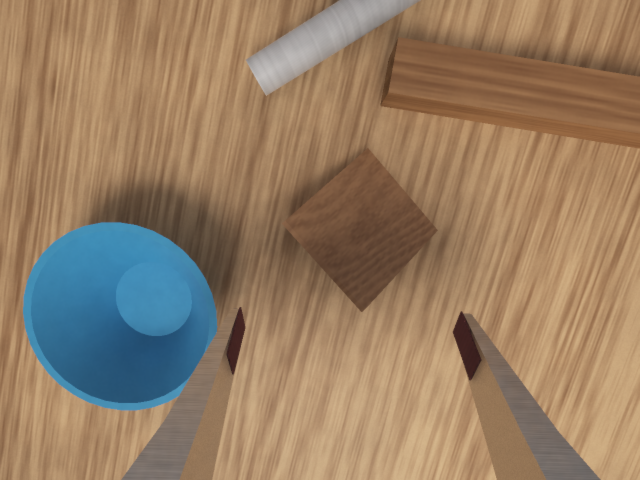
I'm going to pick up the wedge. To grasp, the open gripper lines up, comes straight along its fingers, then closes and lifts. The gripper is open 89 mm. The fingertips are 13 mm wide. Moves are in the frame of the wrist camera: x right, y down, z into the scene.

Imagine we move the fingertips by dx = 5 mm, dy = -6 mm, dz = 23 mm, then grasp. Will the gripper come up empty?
Yes
